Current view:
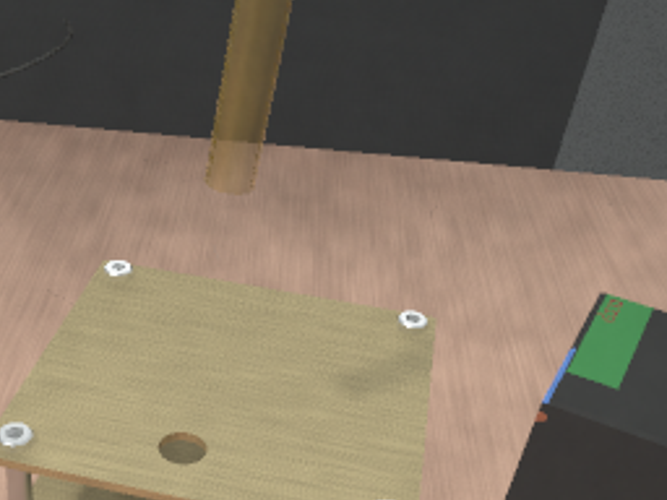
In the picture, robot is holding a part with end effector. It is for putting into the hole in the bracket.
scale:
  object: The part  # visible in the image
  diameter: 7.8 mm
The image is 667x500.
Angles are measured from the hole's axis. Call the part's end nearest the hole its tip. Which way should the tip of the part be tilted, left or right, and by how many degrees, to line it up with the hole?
Right, 6 degrees
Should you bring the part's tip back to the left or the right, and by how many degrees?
The right, 6°
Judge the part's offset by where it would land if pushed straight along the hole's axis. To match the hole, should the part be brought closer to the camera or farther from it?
Closer
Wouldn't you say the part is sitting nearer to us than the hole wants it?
No
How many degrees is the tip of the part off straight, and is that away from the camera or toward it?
4°, toward the camera
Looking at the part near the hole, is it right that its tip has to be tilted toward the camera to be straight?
No
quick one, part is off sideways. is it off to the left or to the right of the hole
to the right
